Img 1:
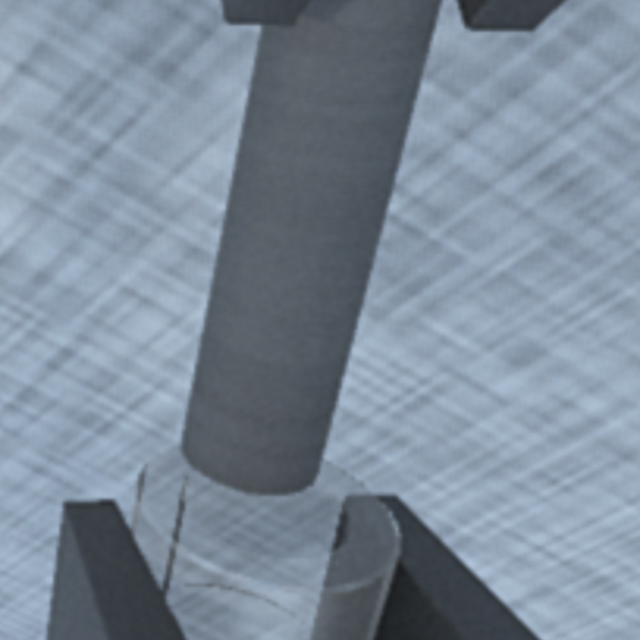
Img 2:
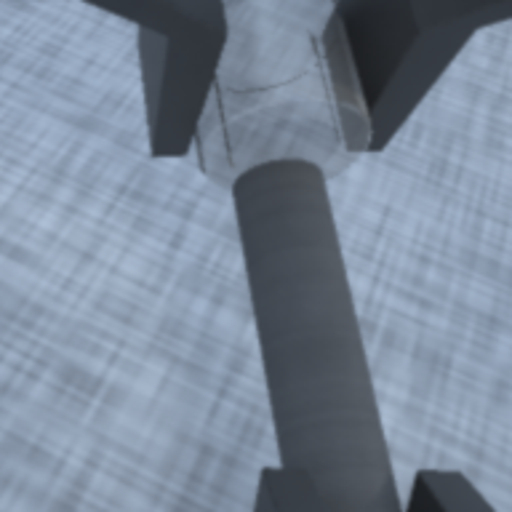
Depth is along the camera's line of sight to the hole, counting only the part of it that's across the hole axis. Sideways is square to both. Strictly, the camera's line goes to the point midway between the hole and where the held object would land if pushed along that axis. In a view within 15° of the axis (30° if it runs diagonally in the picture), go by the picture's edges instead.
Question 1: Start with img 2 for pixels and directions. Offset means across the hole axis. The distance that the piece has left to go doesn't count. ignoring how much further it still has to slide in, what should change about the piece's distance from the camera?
make it closer
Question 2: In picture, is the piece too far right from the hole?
No
